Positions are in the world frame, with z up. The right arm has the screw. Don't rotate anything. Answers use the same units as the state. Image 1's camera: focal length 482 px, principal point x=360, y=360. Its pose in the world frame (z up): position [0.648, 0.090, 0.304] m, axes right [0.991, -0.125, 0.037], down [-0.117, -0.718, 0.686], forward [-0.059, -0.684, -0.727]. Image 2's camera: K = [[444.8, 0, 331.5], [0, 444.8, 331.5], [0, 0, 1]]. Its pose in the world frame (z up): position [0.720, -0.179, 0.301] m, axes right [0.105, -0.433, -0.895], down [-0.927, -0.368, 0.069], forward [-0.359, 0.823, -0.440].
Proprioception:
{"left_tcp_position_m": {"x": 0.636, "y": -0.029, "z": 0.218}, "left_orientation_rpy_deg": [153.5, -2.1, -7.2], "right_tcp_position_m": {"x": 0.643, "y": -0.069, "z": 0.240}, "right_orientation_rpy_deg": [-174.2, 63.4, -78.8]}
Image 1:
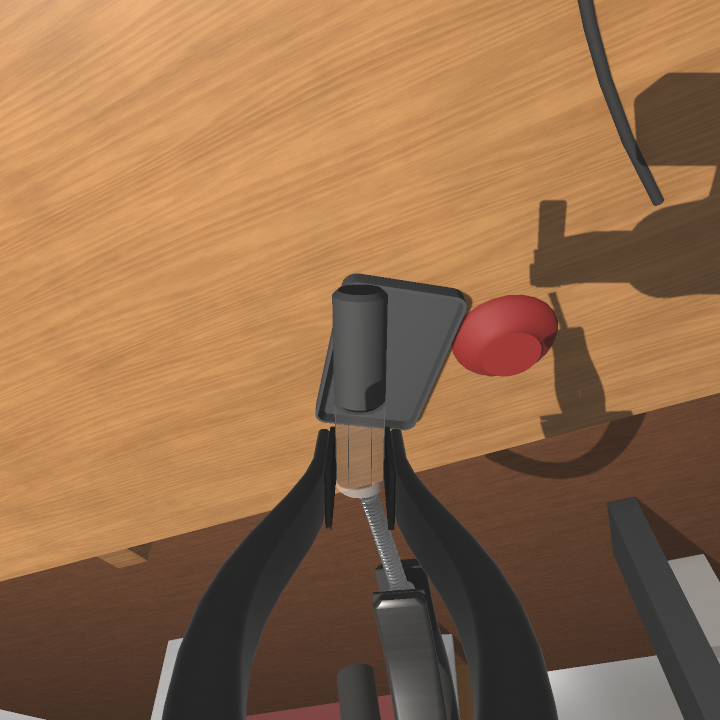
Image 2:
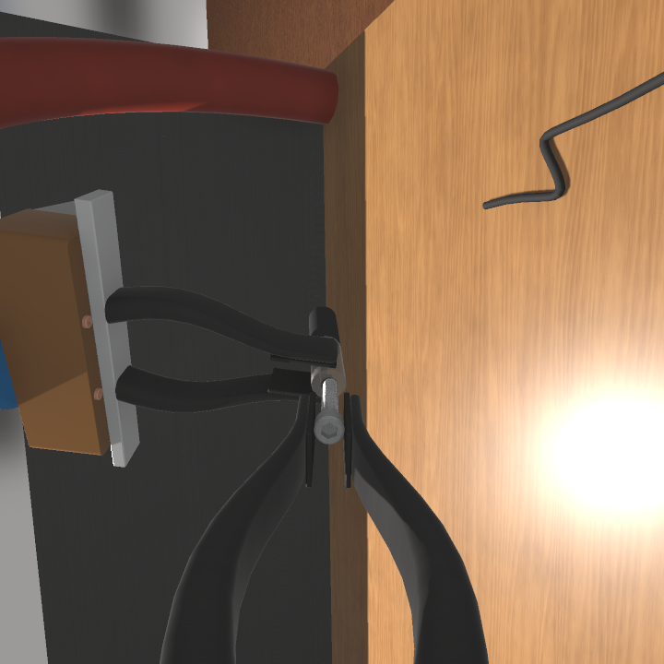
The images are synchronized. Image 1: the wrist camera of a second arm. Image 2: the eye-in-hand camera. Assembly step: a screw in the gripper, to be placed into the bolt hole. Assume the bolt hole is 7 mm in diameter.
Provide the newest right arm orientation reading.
[-174.2, 63.4, -78.8]

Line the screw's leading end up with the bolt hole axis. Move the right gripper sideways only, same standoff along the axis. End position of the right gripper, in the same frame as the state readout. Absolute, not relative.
{"x": 0.640, "y": -0.069, "z": 0.240}

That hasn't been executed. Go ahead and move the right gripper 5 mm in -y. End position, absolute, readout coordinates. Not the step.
{"x": 0.643, "y": -0.074, "z": 0.240}
